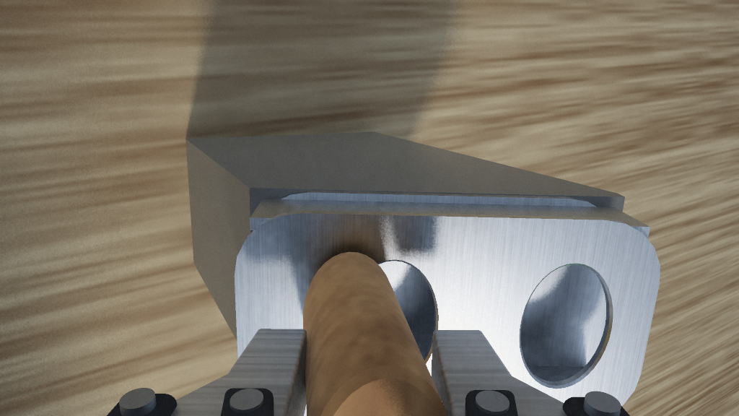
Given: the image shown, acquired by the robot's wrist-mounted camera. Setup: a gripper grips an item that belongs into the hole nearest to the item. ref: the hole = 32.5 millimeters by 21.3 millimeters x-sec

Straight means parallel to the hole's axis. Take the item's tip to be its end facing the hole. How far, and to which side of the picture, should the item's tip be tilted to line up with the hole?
7° to the right

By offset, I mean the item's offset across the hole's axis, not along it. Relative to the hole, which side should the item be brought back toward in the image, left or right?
Right

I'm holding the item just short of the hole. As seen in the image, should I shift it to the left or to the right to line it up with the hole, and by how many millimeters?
To the right, 10 mm

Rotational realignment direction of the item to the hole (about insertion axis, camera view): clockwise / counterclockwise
clockwise

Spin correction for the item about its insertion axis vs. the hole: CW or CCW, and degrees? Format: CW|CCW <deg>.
CW 2

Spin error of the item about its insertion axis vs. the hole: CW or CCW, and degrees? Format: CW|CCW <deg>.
CCW 2

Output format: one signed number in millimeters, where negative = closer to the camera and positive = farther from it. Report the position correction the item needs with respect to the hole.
5

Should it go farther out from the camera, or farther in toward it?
Farther out from the camera, 5 mm.
